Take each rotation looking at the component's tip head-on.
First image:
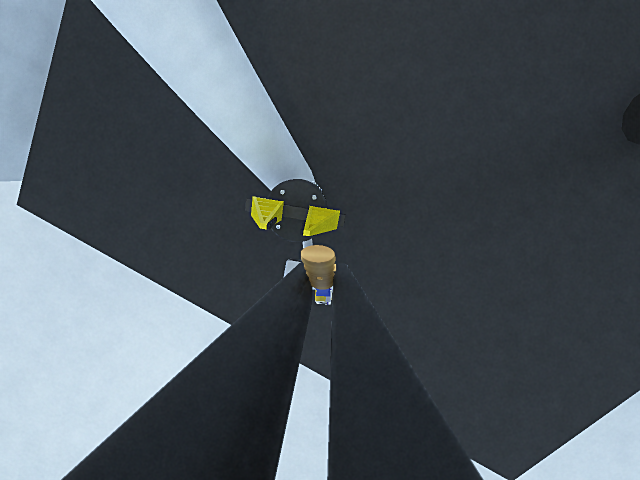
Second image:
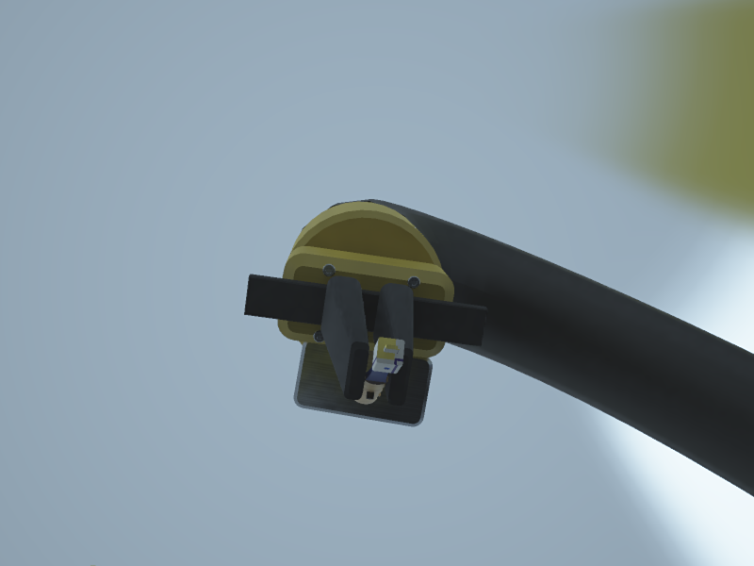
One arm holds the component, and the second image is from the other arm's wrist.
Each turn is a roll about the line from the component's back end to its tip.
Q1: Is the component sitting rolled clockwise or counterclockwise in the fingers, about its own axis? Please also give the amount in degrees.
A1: Counterclockwise, 0.4°
